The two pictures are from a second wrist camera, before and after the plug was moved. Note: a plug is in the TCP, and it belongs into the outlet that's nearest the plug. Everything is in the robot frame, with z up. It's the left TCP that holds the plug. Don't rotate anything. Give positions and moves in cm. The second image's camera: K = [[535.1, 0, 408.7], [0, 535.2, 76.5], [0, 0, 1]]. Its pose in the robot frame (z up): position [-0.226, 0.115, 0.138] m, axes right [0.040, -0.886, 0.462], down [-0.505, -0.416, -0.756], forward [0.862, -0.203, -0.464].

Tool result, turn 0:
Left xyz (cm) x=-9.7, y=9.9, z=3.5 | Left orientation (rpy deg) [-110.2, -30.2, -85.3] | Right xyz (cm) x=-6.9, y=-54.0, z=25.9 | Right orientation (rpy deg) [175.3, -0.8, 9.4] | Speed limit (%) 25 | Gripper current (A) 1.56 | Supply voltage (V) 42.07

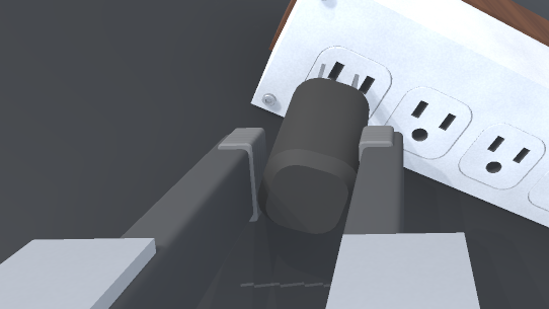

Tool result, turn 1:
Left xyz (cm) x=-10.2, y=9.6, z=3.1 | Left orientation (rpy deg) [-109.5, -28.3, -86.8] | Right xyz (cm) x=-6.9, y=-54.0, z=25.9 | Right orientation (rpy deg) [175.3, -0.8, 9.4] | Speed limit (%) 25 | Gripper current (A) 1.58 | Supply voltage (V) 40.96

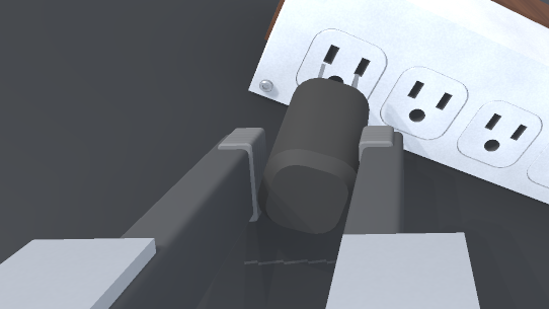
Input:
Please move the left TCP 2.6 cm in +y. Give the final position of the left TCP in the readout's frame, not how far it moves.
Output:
x=-10.2, y=12.2, z=3.1
